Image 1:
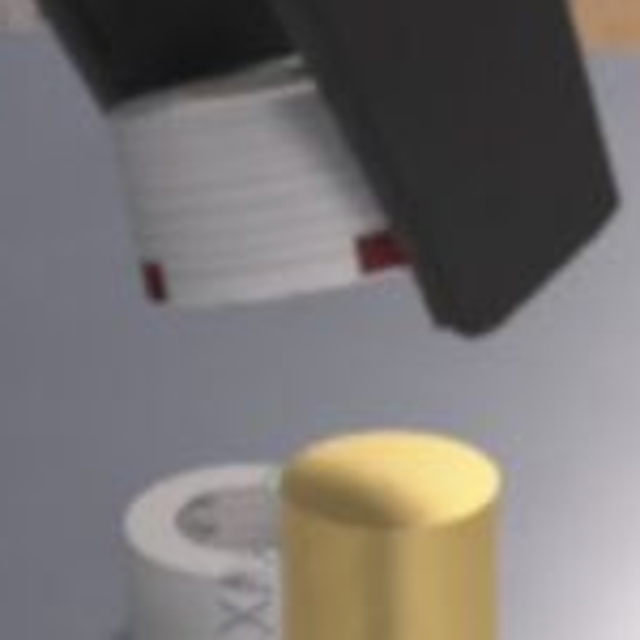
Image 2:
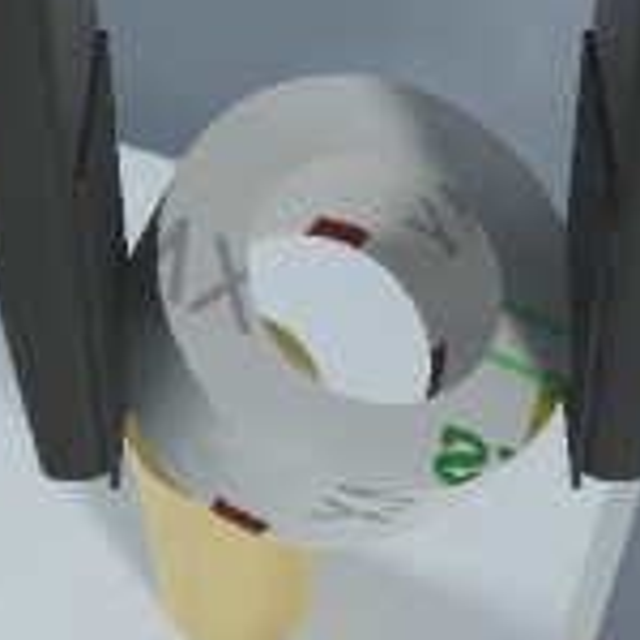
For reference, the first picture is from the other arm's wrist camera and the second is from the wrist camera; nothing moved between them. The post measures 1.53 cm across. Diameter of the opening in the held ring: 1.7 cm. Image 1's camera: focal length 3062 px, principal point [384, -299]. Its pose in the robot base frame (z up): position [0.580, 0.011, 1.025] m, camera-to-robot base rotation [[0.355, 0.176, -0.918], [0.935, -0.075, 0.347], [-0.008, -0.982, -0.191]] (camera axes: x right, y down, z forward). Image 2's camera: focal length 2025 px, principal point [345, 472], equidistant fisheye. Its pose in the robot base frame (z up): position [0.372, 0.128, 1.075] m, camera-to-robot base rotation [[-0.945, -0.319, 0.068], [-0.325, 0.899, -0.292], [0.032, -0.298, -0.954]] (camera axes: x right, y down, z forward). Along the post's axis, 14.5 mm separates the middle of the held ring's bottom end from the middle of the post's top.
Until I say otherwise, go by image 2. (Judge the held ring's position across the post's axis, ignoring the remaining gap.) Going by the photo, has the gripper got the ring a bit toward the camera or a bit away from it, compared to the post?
A bit toward the camera, 1.2 mm.
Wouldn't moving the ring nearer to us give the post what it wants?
No
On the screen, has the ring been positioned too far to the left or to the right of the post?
It has been positioned too far to the right.
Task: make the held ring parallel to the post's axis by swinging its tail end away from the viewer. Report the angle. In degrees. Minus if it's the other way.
0
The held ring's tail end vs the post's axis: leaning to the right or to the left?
right
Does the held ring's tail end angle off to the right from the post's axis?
yes
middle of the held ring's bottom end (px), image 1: [338, 254]
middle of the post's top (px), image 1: [388, 479]
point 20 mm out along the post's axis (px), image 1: [386, 208]
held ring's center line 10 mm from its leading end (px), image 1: [310, 115]
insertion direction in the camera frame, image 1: [0.01, 0.98, 0.19]
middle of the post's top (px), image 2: [223, 404]
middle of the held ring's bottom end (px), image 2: [314, 349]
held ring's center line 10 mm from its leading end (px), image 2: [361, 294]
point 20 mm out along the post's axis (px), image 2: [215, 303]
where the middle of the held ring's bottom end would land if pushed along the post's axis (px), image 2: [310, 418]
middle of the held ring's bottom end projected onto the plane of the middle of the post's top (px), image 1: [340, 444]
